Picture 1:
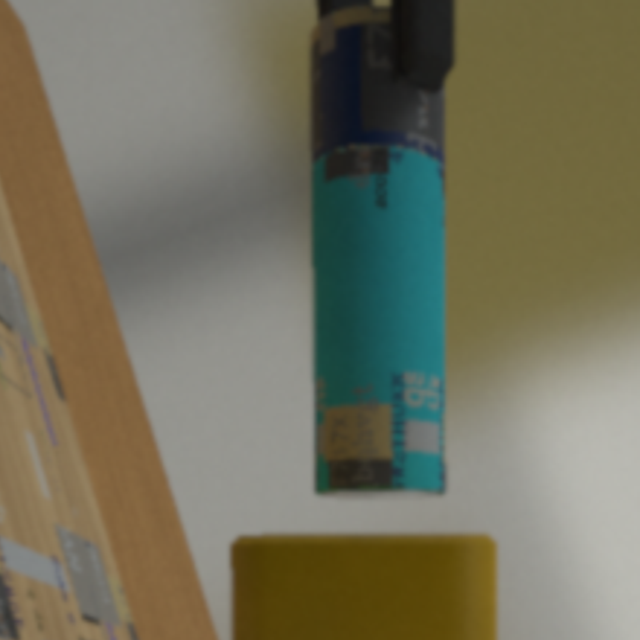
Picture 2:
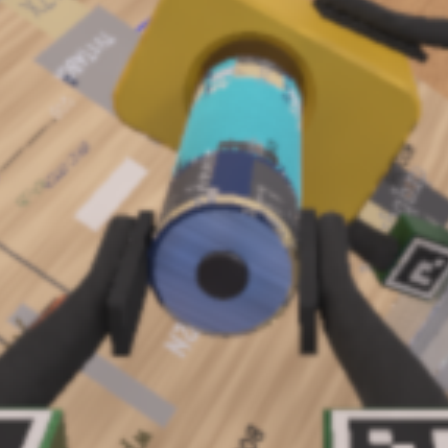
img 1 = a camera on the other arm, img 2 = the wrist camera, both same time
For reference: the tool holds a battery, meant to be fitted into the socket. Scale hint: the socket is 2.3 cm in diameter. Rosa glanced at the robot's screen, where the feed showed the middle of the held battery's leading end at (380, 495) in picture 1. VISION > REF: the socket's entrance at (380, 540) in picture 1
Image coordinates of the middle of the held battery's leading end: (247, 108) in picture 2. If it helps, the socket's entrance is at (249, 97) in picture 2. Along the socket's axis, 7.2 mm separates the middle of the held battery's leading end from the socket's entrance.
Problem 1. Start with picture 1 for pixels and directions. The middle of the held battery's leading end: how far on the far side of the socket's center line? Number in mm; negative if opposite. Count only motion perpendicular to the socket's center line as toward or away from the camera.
0.0
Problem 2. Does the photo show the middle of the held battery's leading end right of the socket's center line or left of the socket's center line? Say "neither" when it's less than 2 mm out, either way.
neither
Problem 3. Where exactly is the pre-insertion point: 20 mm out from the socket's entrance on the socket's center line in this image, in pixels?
(379, 414)
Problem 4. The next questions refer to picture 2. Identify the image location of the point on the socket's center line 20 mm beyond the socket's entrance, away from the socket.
(244, 130)
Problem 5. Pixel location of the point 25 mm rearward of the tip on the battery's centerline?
(240, 154)
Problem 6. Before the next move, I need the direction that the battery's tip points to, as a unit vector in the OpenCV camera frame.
[0.04, -0.42, 0.90]
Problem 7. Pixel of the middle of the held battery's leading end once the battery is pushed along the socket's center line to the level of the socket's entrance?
(249, 97)
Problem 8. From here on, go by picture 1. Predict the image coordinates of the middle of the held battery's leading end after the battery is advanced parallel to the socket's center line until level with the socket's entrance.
(380, 540)
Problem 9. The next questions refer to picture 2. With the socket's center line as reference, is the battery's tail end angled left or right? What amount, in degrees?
0 degrees
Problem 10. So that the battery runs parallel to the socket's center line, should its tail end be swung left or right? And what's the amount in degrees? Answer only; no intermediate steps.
0 degrees
